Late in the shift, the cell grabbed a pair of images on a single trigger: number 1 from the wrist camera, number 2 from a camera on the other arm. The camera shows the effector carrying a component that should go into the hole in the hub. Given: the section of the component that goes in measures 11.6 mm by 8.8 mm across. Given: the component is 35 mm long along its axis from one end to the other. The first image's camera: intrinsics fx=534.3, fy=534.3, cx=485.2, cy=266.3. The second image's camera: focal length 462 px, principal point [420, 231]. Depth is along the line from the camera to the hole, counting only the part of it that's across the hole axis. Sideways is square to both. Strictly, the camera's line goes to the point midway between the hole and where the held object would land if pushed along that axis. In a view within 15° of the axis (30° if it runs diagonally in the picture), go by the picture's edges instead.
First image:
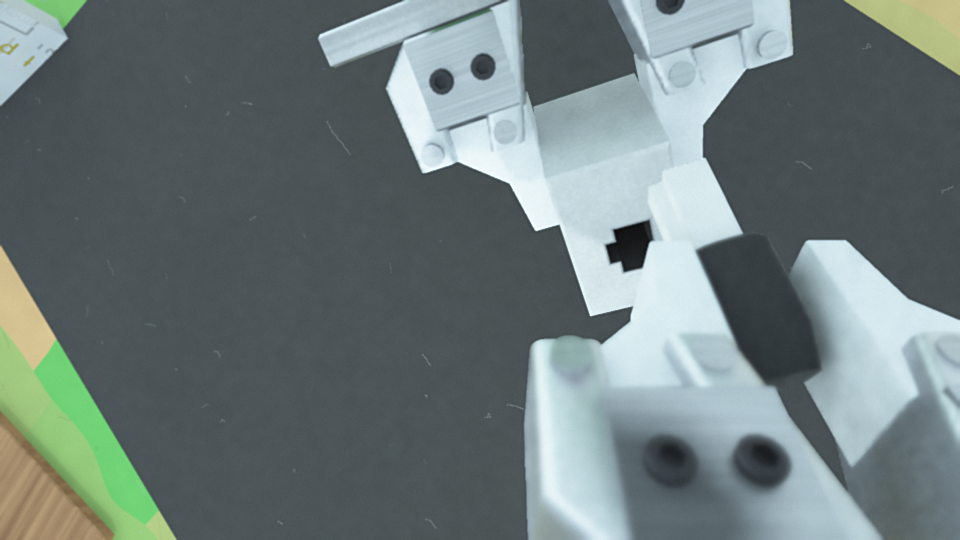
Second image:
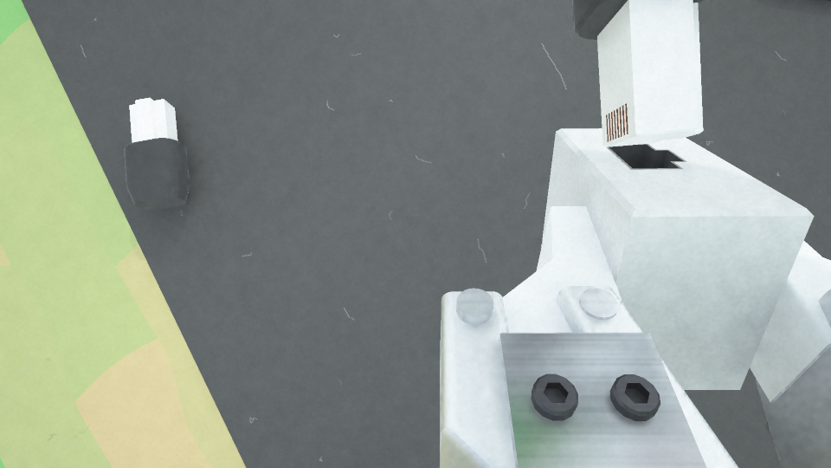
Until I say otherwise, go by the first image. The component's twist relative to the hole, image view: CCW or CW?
CW

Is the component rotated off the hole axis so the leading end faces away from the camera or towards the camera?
towards

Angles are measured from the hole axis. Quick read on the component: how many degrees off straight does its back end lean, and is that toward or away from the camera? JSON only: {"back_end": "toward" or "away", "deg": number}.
{"back_end": "away", "deg": 25}

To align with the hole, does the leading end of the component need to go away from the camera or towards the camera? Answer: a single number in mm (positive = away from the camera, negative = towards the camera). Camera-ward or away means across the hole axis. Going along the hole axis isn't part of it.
17.3

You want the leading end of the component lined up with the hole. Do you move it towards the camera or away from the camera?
away

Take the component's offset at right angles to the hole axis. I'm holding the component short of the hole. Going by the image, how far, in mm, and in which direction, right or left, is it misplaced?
11.3 mm, right

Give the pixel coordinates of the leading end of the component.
[680, 183]

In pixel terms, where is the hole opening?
[636, 247]

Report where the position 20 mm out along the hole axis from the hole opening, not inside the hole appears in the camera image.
[660, 319]

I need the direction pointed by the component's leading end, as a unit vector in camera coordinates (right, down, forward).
[-0.21, -0.87, 0.44]

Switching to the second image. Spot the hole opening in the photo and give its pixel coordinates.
[640, 155]

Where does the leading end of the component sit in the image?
[645, 139]

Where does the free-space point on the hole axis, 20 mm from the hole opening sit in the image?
[668, 24]

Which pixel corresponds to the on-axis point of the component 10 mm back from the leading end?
[641, 56]

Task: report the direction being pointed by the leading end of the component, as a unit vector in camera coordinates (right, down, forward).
[0.08, 1.00, 0.06]

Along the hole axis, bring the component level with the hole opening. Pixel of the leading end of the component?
[631, 202]

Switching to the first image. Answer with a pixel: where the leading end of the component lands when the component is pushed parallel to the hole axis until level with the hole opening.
[667, 157]
